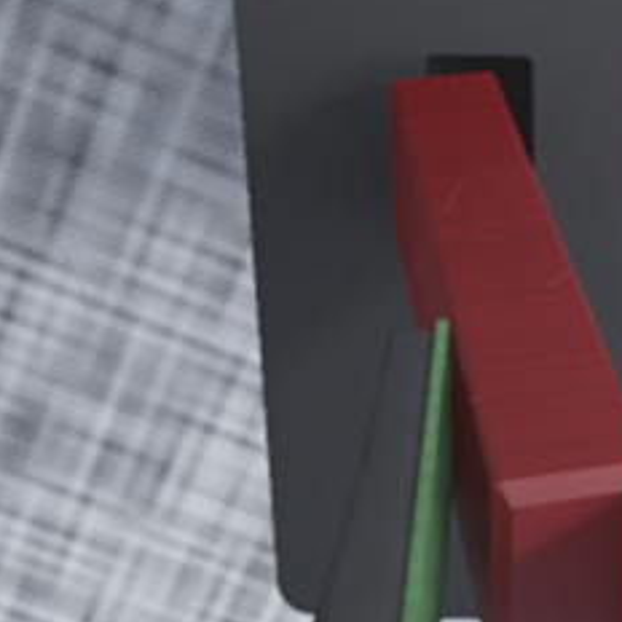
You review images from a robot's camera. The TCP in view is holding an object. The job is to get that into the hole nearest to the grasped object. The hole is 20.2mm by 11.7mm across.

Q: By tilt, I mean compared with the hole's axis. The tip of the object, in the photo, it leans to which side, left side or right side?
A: left
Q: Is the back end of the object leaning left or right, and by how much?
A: Right, 14°
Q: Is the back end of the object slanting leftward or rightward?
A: It slants rightward.
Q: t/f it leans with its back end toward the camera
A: false
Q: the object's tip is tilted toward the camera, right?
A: yes
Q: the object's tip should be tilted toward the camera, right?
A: no
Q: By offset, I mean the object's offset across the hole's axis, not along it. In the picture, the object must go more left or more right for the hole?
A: More right
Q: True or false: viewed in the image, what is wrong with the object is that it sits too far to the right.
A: False
